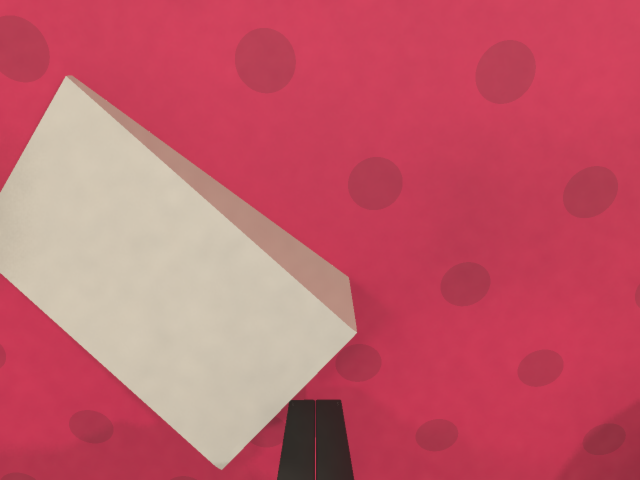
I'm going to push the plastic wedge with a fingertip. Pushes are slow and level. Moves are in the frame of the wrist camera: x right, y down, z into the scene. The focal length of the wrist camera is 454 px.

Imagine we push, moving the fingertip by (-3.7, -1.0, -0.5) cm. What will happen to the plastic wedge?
It slides, and turns clockwise by about 25° (seen from above).

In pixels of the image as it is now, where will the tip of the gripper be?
(194, 386)

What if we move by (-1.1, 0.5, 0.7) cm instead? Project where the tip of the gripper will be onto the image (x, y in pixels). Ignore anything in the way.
(282, 419)

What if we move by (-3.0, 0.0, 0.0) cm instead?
(218, 412)
